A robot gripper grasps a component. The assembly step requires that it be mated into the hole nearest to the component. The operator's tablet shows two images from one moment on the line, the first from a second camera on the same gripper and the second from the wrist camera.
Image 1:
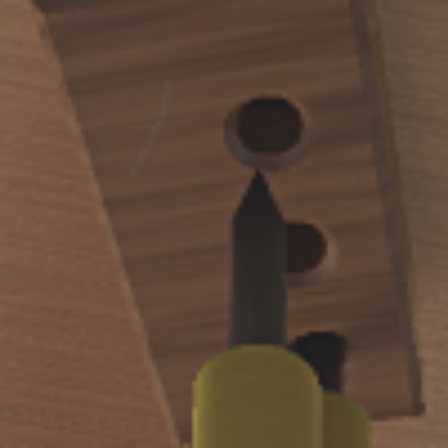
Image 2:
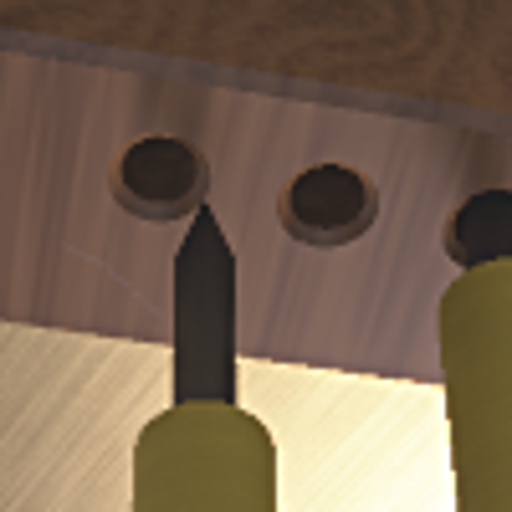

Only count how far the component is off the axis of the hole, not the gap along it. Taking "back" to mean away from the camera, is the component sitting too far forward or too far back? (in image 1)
too far back
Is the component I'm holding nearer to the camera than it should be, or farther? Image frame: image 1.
It's farther than it should be.
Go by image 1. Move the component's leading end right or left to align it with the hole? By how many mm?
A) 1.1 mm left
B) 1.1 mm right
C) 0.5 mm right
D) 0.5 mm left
B
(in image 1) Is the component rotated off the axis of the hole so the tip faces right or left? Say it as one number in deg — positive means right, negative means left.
0
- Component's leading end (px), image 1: (258, 174)
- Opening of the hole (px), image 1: (269, 132)
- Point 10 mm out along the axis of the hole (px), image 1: (269, 197)
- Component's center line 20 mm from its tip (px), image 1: (257, 306)
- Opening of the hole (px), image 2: (159, 178)
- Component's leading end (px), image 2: (204, 205)
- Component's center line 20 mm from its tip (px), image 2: (204, 356)
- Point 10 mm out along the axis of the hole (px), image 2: (157, 251)
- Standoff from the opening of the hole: 0.1 mm
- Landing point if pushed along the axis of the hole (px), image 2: (204, 204)
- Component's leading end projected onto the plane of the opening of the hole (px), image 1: (258, 173)
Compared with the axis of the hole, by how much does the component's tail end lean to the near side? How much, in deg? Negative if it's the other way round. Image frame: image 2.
0
